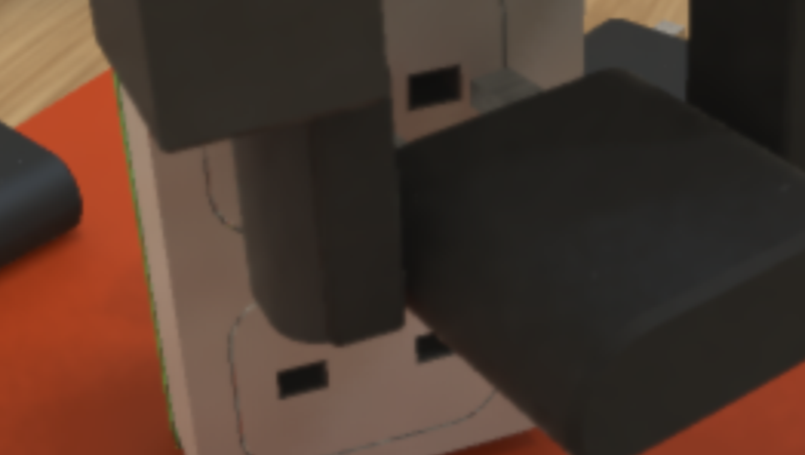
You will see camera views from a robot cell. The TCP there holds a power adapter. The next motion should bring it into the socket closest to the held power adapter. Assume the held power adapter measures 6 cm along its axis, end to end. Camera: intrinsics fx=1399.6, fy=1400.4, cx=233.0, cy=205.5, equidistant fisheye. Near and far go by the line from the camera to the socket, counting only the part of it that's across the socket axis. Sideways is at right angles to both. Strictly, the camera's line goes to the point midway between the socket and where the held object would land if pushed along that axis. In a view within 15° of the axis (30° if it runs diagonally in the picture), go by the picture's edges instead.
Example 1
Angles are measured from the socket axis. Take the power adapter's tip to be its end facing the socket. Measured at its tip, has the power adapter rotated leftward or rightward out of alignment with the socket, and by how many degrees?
Leftward, 11°

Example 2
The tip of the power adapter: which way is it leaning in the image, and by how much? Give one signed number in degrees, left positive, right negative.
11°

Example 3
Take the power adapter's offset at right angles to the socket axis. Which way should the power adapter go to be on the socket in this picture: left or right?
left

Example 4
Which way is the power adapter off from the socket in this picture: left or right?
right

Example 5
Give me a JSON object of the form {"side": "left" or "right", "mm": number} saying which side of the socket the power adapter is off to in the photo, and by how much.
{"side": "right", "mm": 6.2}
